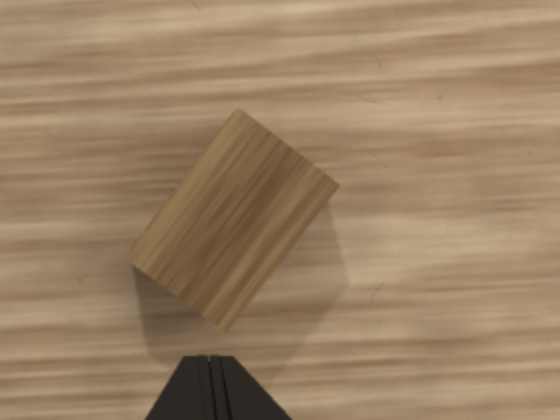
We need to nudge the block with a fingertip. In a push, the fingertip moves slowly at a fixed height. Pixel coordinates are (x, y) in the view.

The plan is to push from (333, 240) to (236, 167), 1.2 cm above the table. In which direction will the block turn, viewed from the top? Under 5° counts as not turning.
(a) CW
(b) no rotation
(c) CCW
c
